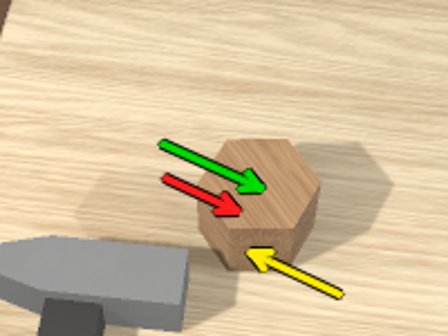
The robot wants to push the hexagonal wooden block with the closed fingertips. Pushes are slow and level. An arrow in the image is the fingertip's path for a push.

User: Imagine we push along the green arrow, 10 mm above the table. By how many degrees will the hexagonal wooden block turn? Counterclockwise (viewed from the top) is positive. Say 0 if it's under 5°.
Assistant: -33
